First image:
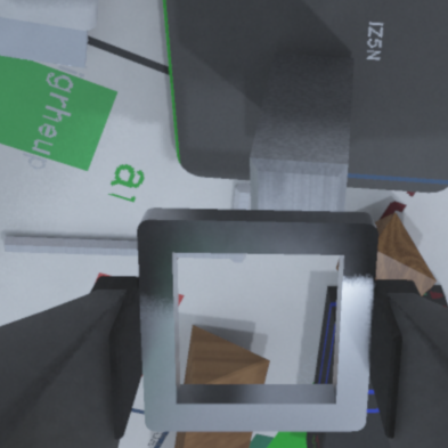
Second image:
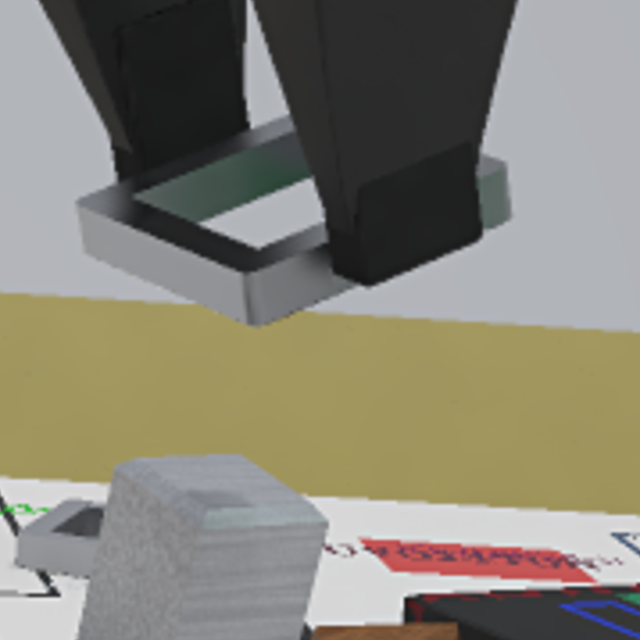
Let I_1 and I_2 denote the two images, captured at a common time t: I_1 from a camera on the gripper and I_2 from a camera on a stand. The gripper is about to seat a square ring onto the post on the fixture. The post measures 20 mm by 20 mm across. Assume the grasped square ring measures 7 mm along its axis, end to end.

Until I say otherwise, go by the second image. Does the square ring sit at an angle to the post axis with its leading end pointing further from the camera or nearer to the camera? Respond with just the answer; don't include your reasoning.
further
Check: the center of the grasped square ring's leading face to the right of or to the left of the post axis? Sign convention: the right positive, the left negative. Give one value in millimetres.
+1.3
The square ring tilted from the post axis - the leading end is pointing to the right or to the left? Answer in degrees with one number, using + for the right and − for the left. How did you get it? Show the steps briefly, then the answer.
Leading end at (293,236)
10 mm back along its center line: (281,160)
If it were straight, that would be at (311,158)
The difference has a component of 28.4 px to the left
At about 8.38 px/mm, that's 28.4 / 8.38 = 3.4 mm
Its tail end leans asin(3.4 / 10) = 20° that way, so its leading end points to the right
=> +20
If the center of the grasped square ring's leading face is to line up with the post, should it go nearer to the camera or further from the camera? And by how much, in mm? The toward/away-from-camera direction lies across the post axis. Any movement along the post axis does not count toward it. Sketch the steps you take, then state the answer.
The second image: leading end at (293,236), post at (224,480)
The first image: leading end at (258,314), post at (297,206)
Let g be the gap along the axis, d the offset away from the second image's camera, and s the offset to the right in the second image
s ≈ 1.3 mm
In the second image it looks 31.0 mm out along the axis: 0.94 g + 0.34 d = 31.0
In the first image it looks -4.2 mm across the axis (right is positive): 0.82 d - 0.57 s = -4.2
Solving: g = 34.5 mm, d = -4.2 mm
=> further, 4.2 mm
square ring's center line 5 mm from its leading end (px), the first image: (258,326)
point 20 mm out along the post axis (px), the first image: (288,268)
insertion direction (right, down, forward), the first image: [0.05, -0.65, 0.76]
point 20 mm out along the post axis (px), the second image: (258,334)
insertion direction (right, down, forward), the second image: [-0.15, 0.91, 0.39]
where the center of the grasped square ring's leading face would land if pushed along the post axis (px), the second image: (231,493)
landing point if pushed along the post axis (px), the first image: (277,198)
